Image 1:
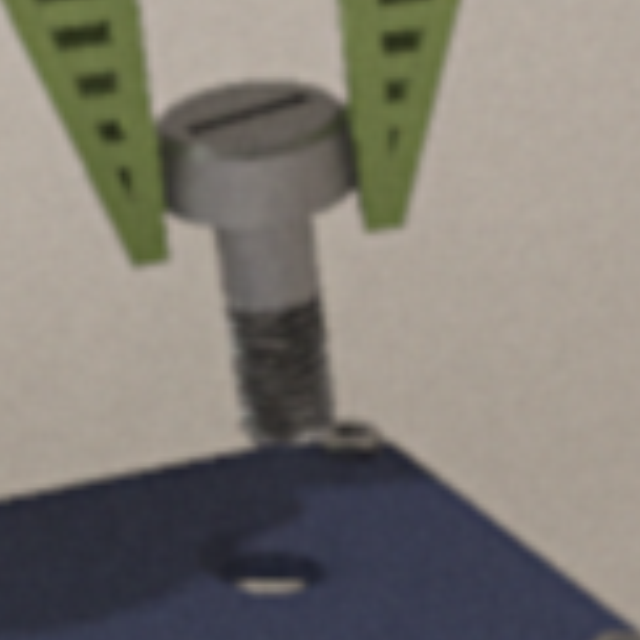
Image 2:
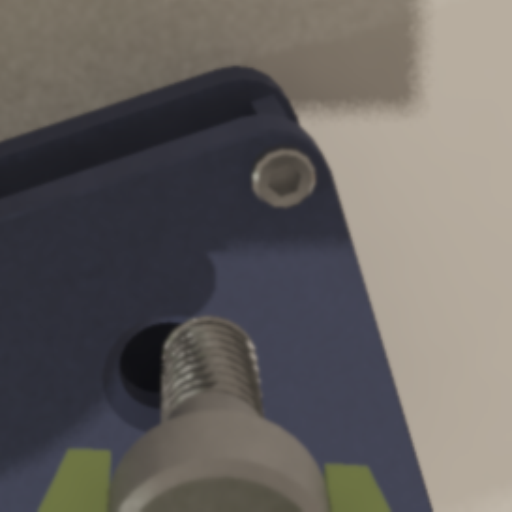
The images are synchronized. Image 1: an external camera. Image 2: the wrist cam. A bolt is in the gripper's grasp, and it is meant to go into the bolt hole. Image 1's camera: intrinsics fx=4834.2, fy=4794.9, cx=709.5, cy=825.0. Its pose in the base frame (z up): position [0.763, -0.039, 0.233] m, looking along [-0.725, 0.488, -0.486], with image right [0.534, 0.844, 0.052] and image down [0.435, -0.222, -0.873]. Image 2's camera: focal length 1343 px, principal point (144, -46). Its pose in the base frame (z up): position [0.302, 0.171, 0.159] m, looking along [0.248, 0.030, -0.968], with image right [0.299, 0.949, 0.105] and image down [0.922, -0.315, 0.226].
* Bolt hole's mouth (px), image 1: (273, 557)
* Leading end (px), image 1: (289, 426)
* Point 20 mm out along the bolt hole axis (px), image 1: (275, 371)
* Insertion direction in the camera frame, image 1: [-0.05, 0.87, 0.49]
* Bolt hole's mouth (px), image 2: (168, 375)
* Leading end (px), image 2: (209, 356)
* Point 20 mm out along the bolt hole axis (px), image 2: (193, 482)
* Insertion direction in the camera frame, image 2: [-0.11, -0.23, 0.97]
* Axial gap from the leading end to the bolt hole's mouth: 10.4 mm
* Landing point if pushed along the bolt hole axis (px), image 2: (195, 308)
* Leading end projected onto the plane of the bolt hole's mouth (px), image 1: (288, 520)
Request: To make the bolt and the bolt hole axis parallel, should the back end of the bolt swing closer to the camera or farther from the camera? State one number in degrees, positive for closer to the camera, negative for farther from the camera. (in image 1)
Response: -1
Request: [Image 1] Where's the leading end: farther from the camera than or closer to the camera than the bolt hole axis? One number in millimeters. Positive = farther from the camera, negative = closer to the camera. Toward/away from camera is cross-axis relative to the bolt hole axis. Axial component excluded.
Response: 8.4
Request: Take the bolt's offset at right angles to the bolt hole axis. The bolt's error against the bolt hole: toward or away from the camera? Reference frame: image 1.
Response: Away
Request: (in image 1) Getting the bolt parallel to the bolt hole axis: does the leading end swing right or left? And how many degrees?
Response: Left, 7 degrees
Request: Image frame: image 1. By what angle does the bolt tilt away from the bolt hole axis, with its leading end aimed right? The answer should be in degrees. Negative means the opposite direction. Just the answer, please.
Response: 7
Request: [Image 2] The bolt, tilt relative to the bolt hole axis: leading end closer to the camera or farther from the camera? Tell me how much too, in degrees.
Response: Farther, 2 degrees
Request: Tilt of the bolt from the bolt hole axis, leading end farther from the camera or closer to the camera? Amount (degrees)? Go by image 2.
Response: Farther, 2 degrees
